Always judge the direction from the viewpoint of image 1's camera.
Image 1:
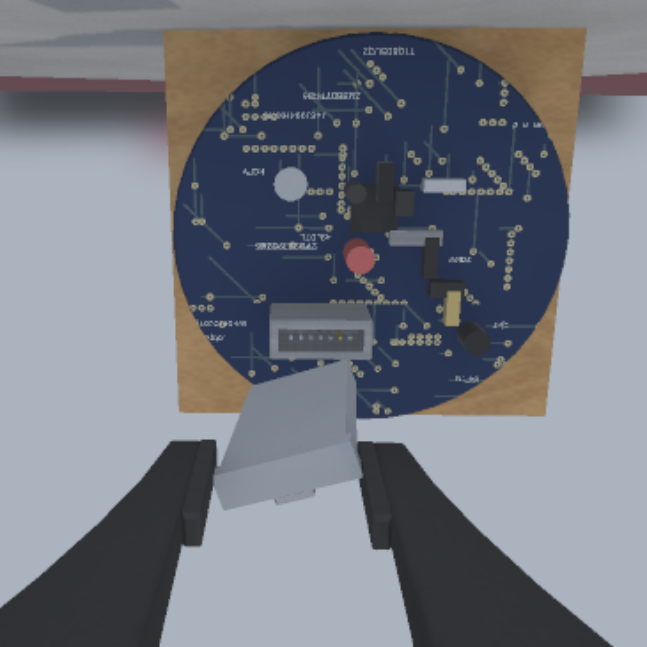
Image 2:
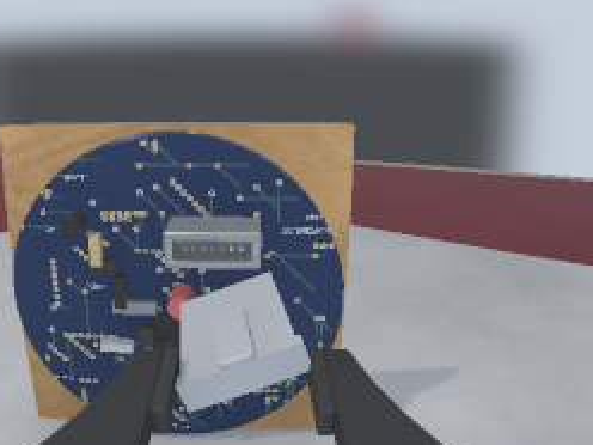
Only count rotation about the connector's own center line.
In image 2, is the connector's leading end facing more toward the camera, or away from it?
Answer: Away
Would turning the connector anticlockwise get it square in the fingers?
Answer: No
